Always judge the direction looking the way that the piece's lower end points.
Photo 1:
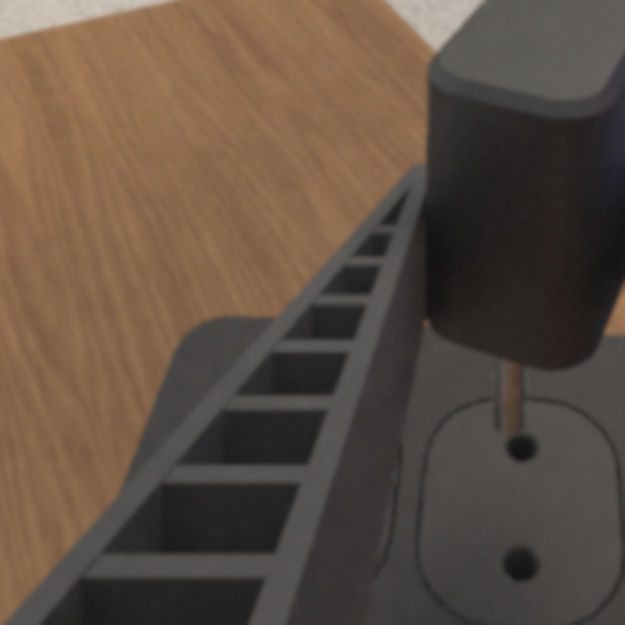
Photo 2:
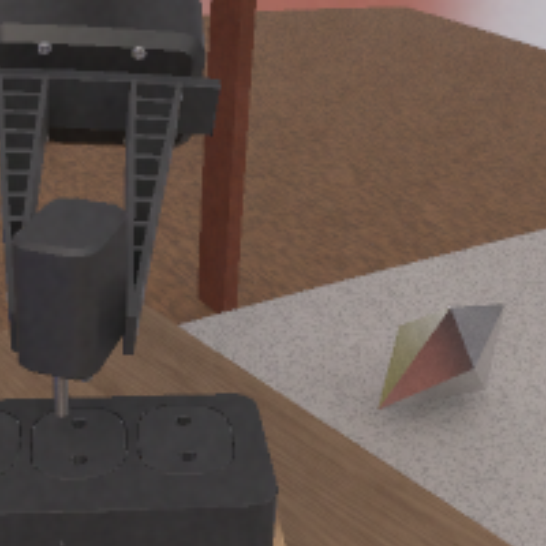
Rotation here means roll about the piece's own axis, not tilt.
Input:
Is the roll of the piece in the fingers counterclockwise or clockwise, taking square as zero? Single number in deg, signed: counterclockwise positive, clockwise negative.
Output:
-20
